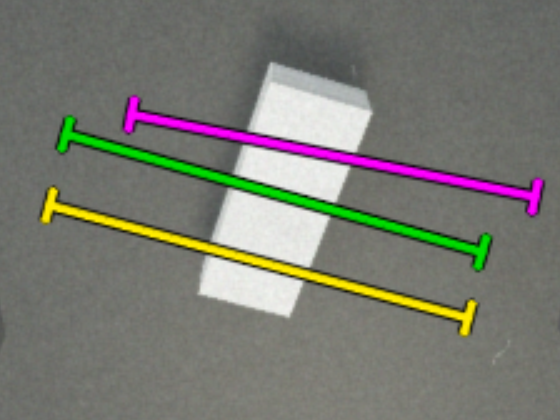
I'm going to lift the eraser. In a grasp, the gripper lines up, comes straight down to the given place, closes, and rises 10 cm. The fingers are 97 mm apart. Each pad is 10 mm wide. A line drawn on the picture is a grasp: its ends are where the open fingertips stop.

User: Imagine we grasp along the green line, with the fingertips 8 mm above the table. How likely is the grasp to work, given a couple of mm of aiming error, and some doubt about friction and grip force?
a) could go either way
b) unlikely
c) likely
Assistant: c
